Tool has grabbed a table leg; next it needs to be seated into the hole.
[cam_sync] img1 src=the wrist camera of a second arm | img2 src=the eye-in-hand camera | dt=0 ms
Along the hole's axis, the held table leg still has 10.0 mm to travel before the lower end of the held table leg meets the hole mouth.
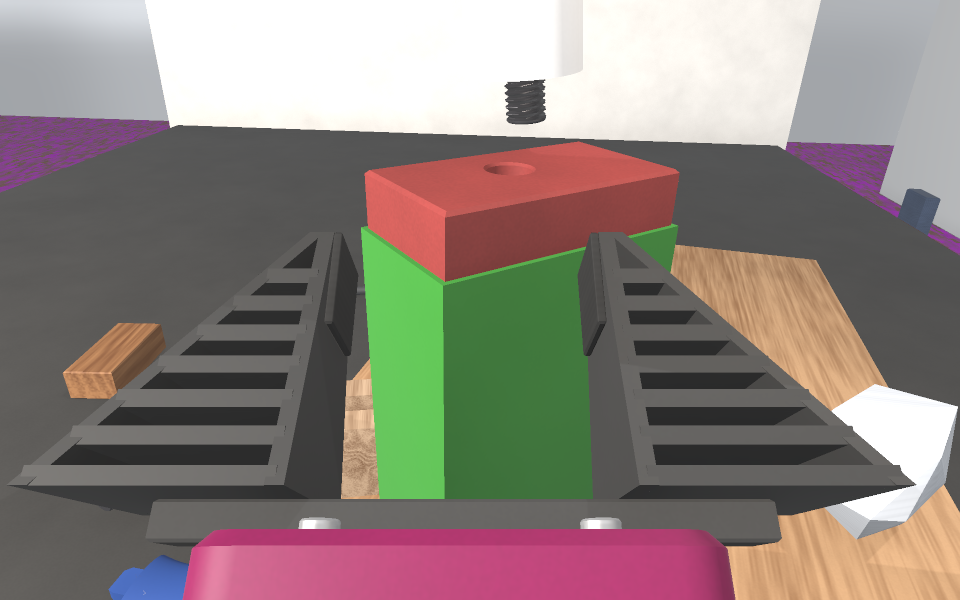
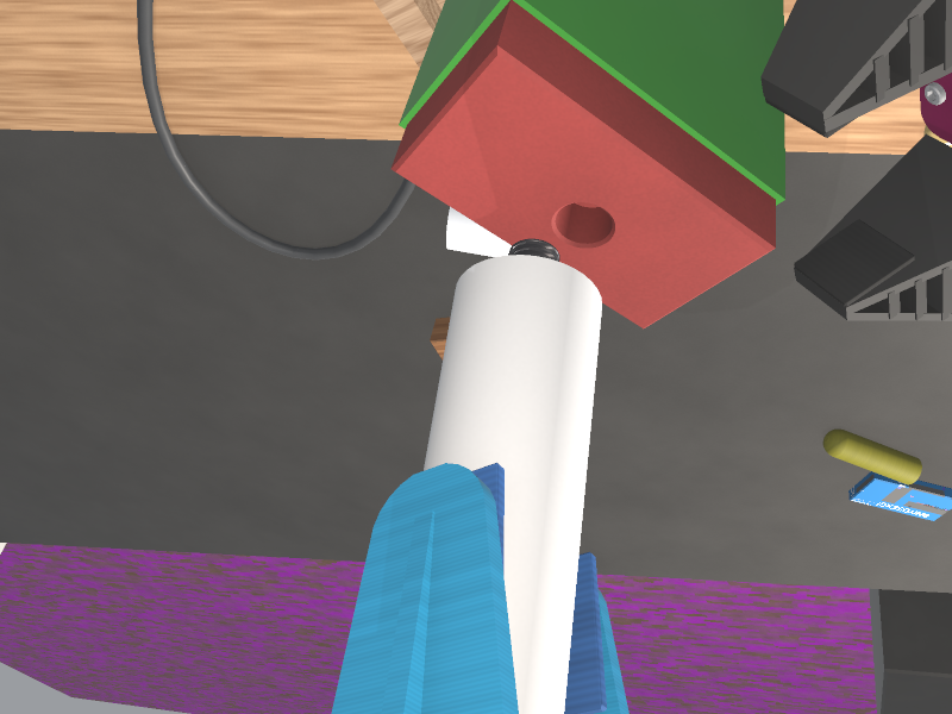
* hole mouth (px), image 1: x=509, y=168
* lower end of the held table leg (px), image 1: x=526, y=120
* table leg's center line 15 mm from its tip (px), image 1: x=523, y=54
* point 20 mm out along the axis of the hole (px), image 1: x=513, y=80
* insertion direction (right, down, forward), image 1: [-0.02, 0.90, 0.44]
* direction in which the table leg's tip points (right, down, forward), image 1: [0.07, 0.88, 0.46]
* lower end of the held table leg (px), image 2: x=534, y=253
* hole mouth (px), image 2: x=583, y=225
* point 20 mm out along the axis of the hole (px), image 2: x=569, y=302
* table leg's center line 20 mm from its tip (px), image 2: x=522, y=341
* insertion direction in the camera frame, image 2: [0.20, -0.80, 0.57]
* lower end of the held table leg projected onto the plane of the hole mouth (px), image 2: x=542, y=217
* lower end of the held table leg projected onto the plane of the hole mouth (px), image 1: x=524, y=161

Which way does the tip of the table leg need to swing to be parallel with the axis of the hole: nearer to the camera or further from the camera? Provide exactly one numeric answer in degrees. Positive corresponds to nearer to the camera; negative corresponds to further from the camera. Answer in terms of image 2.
-4

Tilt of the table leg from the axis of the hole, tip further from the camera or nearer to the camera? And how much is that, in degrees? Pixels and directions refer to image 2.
nearer, 4°

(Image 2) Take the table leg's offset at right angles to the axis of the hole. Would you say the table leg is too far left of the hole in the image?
Yes

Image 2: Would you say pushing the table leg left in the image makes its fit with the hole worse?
Yes

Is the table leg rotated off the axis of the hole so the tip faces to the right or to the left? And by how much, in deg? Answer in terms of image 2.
left, 3°

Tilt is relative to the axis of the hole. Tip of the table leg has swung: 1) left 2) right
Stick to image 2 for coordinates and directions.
1
